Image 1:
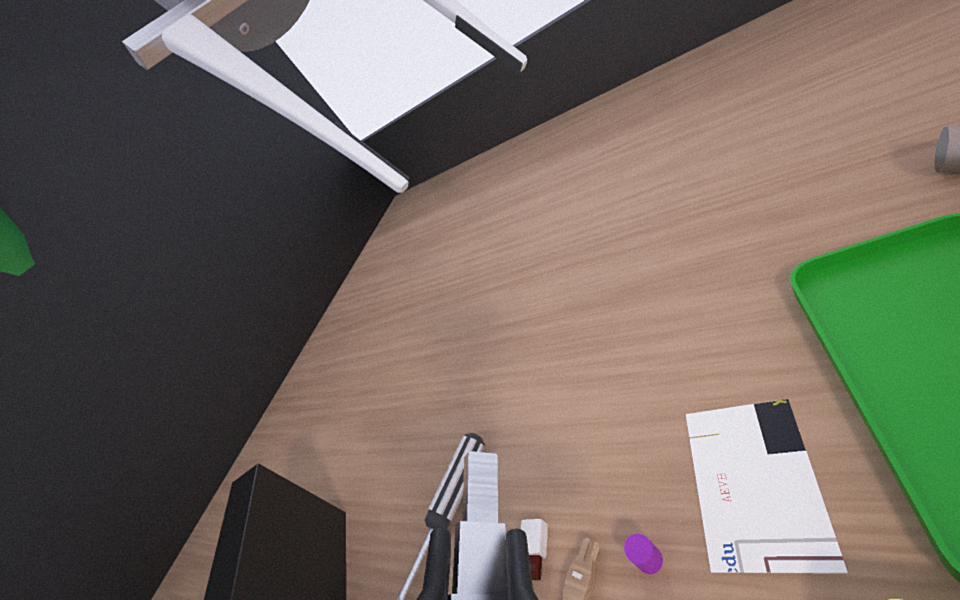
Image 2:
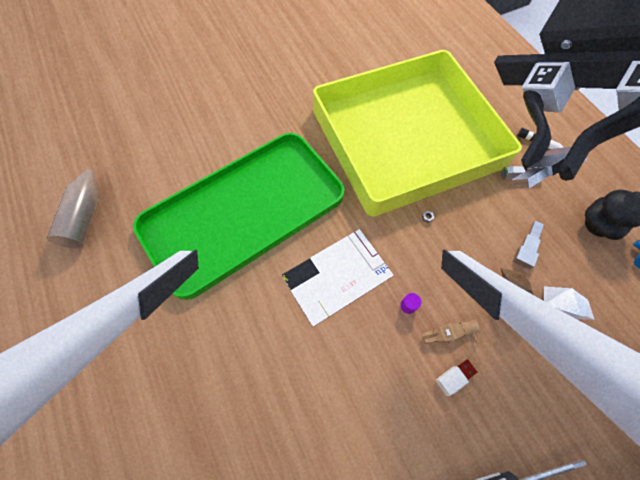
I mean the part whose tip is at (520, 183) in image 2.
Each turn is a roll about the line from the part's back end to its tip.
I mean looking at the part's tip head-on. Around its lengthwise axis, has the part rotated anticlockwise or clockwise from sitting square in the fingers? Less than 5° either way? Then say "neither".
Anticlockwise
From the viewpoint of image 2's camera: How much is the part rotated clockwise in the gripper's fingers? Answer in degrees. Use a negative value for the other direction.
-17.1
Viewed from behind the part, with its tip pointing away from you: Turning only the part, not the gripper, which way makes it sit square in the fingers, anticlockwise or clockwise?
Anticlockwise
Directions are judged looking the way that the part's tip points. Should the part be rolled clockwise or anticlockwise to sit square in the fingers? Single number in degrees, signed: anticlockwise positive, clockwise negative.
17.1
